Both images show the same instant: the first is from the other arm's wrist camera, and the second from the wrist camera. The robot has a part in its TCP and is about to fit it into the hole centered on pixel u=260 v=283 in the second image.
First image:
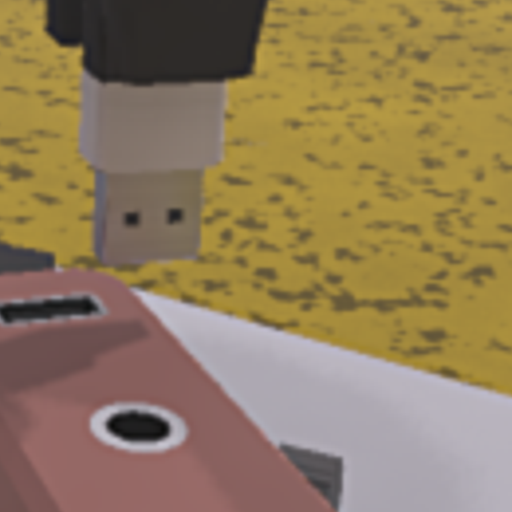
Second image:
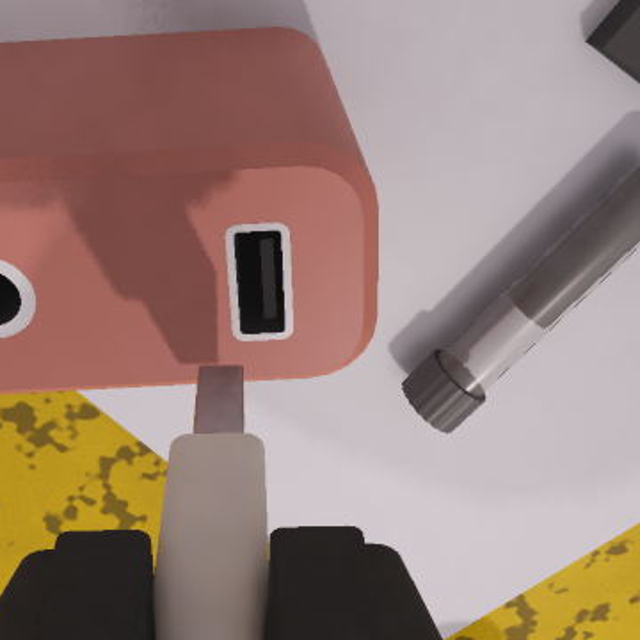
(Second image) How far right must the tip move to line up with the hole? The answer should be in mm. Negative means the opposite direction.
+3.9
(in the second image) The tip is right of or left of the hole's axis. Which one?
Left
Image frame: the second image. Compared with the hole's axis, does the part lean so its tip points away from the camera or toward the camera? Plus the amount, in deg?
0.0°
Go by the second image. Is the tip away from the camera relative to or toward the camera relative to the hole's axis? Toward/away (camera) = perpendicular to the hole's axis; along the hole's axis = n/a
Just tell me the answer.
Away
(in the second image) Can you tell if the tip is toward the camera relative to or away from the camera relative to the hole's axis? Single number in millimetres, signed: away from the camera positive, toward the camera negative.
+10.7
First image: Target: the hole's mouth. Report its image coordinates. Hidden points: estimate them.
(47, 309)
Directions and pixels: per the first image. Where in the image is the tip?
(145, 255)
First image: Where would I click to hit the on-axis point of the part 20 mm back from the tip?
(153, 94)
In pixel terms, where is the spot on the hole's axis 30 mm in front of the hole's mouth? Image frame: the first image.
(55, 70)
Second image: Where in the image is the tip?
(222, 412)
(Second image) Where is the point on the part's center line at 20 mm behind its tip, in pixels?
(216, 574)
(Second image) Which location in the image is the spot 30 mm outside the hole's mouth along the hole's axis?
(268, 491)
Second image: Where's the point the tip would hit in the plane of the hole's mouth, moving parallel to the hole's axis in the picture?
(224, 367)
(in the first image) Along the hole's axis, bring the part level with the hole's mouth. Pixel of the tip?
(142, 317)
